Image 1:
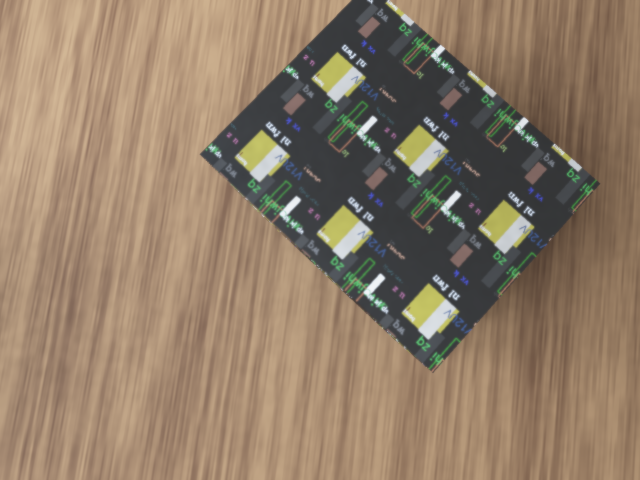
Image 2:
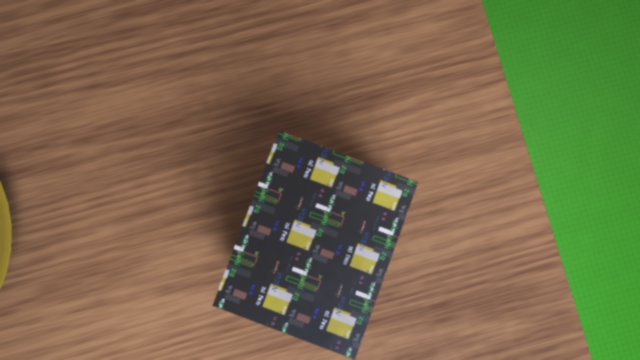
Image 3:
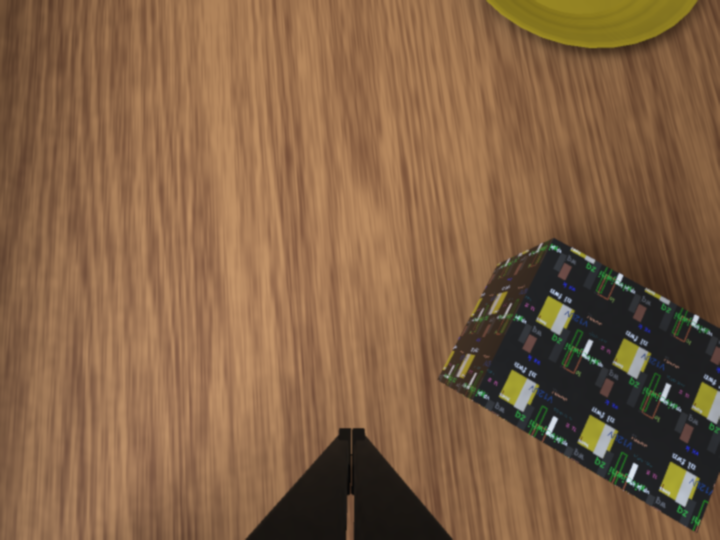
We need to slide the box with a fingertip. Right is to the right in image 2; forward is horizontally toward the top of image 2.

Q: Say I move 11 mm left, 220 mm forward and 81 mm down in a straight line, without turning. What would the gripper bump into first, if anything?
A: The box
